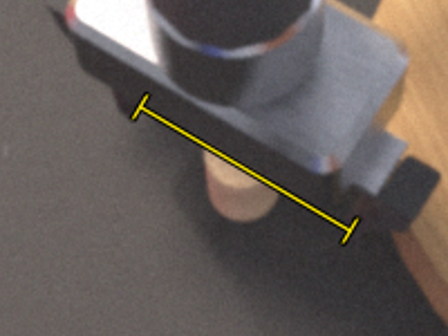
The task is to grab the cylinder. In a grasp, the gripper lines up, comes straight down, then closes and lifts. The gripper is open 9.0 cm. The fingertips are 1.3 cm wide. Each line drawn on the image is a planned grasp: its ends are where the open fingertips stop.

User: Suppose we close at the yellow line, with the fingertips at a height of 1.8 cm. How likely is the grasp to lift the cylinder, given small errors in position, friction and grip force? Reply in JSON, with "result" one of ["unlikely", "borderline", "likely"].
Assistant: {"result": "likely"}
